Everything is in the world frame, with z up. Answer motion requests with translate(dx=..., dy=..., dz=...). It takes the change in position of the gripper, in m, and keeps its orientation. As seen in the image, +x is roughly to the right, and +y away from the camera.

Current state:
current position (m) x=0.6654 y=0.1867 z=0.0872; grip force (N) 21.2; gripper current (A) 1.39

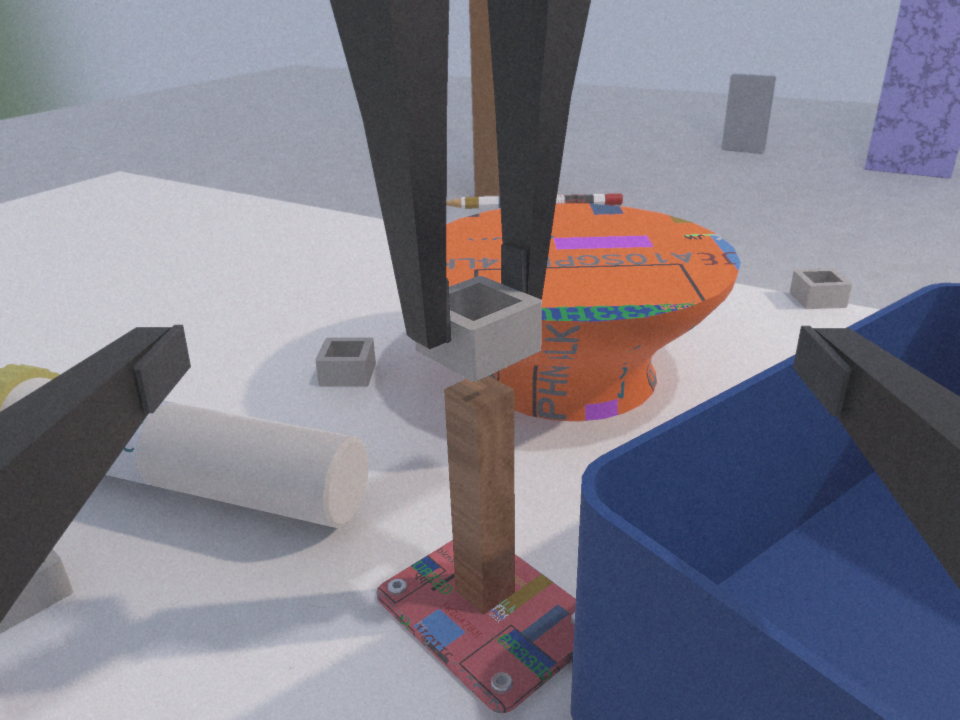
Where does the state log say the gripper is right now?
x=0.6654 y=0.1867 z=0.0872
